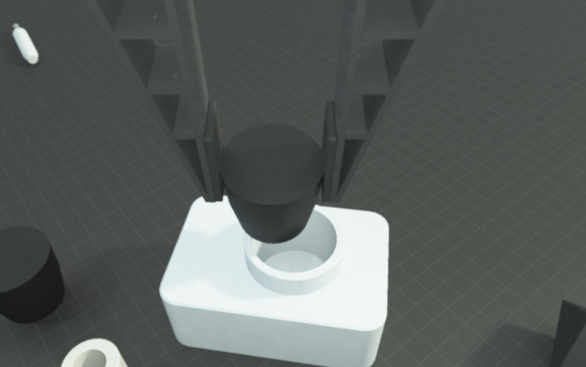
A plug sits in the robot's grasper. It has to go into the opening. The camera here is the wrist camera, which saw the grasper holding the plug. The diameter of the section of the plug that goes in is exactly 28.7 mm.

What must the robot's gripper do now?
Swing the plug's back end 8 degrees away from the camera, pivoting on its lower end. Move the plug 6.7 mm right and 3.3 mm towards the camera. Then slide it straight in.
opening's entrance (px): (294,237)
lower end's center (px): (273,213)
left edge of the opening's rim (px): (251,238)
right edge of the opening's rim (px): (336,236)
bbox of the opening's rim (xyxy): [251, 205, 337, 272]
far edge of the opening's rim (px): (292,205)
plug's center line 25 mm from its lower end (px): (272,165)
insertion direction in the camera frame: [0.02, 0.69, 0.73]
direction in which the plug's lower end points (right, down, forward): [0.00, 0.58, 0.82]
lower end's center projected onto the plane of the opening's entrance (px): (274,230)
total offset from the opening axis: 7.4 mm
